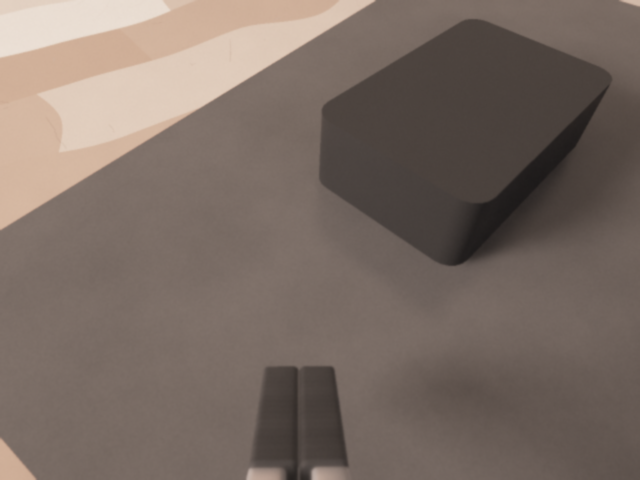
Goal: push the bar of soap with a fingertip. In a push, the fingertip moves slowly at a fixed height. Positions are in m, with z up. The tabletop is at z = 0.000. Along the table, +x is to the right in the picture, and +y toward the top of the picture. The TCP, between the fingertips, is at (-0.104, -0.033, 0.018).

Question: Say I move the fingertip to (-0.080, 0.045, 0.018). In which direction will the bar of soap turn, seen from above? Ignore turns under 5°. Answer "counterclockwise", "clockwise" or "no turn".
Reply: clockwise

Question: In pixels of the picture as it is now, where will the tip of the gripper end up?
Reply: (387, 137)

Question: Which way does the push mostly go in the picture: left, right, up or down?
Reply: up

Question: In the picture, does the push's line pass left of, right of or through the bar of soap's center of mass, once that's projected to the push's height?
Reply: Left of it
